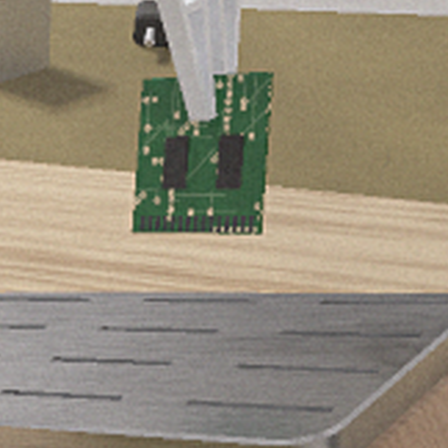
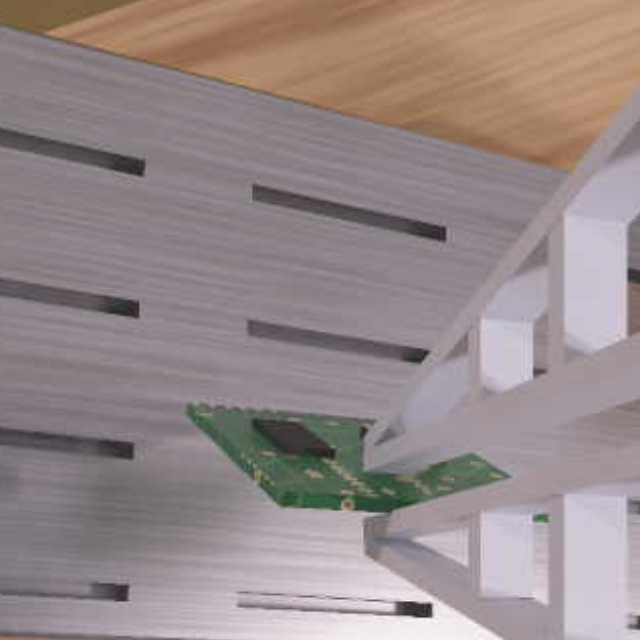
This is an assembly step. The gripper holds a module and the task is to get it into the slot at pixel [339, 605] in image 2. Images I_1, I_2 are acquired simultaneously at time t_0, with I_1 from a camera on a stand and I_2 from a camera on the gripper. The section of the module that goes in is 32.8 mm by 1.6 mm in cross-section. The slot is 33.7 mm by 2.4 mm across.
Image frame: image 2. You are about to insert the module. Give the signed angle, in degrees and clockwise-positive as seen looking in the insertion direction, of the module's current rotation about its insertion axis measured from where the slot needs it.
-2°
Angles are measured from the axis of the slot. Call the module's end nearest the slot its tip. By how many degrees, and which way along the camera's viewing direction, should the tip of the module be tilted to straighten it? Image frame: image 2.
8° toward the camera
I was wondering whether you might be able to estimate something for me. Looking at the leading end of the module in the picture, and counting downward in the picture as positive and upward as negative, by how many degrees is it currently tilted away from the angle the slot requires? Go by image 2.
-23°
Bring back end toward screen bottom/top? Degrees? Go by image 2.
Toward screen top, 23°
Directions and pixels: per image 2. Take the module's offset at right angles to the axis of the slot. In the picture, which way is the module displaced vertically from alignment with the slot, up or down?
Up
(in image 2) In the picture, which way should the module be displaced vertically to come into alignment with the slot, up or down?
Down
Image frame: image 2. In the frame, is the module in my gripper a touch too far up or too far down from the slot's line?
up
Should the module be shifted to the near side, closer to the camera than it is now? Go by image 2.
No
